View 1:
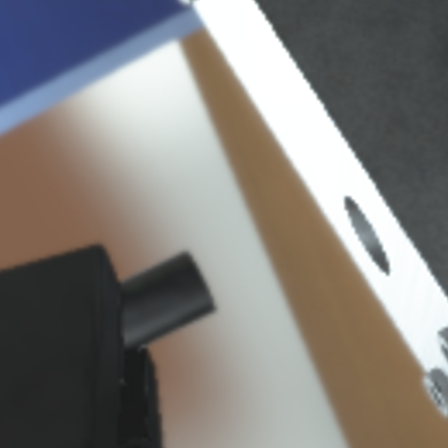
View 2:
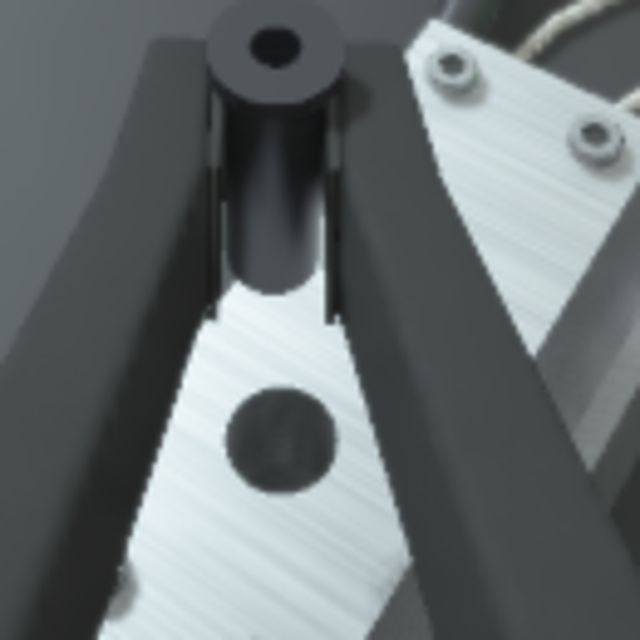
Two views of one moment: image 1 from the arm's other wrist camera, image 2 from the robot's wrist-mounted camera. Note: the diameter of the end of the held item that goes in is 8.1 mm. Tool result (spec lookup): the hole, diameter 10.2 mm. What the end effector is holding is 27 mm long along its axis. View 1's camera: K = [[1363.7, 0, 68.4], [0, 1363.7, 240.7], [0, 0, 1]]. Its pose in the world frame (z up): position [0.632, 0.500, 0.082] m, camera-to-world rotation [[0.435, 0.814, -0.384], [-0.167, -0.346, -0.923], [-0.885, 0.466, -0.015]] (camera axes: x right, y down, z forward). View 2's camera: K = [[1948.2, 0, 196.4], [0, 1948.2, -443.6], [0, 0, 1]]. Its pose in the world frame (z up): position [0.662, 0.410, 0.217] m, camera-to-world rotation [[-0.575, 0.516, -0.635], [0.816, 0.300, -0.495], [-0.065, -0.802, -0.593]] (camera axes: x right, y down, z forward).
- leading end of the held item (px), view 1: [201, 280]
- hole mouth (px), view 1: [366, 234]
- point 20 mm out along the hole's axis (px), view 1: [208, 318]
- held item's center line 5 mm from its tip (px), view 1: [162, 299]
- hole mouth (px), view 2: [281, 439]
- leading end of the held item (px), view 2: [272, 253]
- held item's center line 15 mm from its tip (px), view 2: [274, 145]
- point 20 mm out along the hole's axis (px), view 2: [272, 311]
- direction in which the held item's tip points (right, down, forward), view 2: [0.02, 0.80, 0.60]
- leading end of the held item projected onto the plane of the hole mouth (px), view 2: [281, 370]
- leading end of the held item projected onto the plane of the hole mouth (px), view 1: [340, 207]
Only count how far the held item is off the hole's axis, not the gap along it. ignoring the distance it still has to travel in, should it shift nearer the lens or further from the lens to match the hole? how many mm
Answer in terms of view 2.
nearer the lens, 6.6 mm
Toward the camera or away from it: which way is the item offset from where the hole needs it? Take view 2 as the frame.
Away
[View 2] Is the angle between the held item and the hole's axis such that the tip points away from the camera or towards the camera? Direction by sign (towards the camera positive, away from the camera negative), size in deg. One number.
0
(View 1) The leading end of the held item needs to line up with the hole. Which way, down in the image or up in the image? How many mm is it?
4.2 mm down
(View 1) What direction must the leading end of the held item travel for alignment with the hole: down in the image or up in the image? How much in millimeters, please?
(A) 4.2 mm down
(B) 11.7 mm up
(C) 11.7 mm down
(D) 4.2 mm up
A
